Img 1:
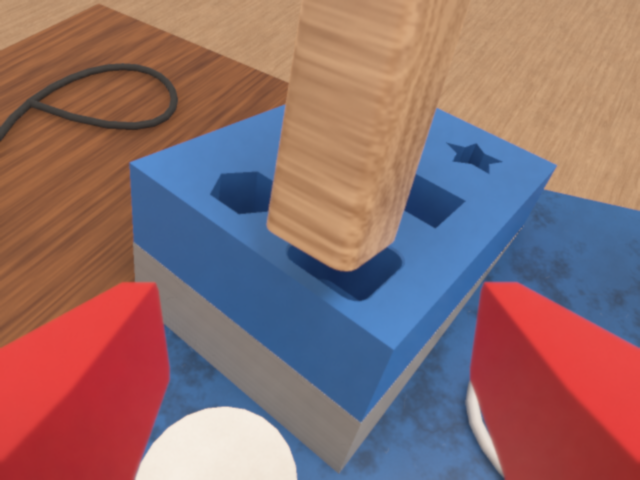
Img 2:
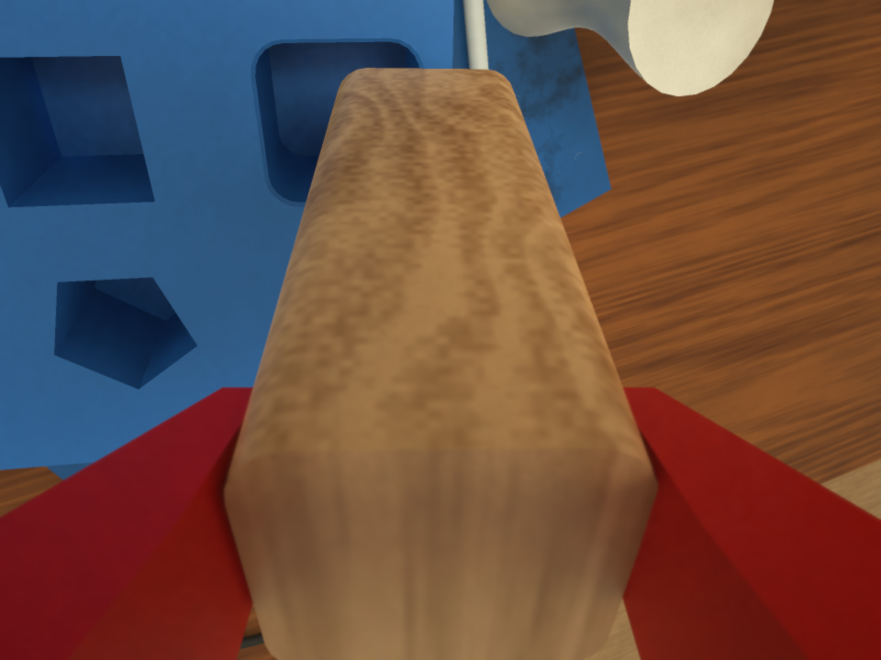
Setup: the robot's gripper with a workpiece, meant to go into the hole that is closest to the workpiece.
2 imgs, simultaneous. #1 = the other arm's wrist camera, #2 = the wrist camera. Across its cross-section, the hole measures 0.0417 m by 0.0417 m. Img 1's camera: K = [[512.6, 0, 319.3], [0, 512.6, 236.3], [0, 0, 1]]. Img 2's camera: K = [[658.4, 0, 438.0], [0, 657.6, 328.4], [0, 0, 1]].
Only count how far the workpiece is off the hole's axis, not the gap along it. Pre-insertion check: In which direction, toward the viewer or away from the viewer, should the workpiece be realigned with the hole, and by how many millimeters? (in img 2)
Toward the viewer, 3.2 mm
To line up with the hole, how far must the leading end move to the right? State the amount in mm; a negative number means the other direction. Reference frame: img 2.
-19.1
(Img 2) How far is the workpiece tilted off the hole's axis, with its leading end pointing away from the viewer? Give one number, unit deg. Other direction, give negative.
-3
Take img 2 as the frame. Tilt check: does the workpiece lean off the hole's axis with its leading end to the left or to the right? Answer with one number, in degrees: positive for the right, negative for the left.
7
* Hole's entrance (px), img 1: [346, 255]
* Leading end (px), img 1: [332, 231]
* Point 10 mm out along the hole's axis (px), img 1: [351, 238]
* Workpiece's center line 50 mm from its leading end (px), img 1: [362, 105]
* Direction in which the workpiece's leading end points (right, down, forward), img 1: [-0.19, 0.83, 0.52]
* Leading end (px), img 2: [425, 155]
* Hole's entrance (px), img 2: [342, 127]
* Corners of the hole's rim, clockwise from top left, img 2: [250, 44], [420, 42], [421, 198], [272, 204]
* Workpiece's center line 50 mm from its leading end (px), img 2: [429, 268]
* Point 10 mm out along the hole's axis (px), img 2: [343, 139]
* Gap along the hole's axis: 24.4 mm
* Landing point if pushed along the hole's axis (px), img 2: [415, 125]
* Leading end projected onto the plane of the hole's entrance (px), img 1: [320, 275]
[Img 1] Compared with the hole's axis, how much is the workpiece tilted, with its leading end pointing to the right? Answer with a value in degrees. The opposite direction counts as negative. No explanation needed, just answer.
1
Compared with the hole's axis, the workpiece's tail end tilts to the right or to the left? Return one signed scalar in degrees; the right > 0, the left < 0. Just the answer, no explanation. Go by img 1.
-1
